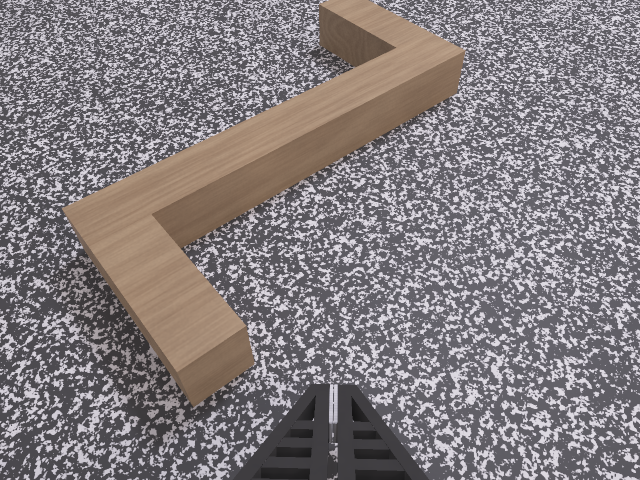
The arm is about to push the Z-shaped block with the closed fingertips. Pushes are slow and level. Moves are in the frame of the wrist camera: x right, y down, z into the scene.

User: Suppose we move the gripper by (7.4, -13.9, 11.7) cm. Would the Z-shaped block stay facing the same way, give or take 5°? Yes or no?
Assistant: Yes

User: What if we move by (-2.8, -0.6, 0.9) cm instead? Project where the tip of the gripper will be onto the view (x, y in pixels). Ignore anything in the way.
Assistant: (225, 360)

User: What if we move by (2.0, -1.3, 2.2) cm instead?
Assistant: (402, 327)
